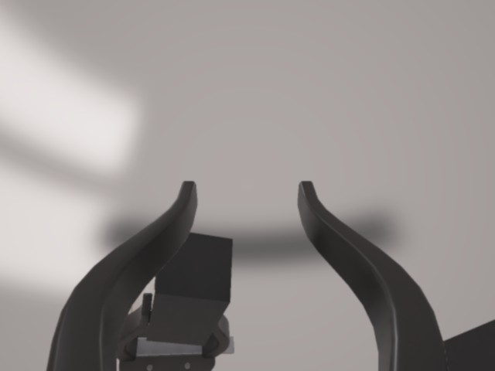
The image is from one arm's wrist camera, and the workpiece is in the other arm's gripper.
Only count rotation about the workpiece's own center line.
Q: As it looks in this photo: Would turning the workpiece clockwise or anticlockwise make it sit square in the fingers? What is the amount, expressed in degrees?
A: Anticlockwise, 6 degrees
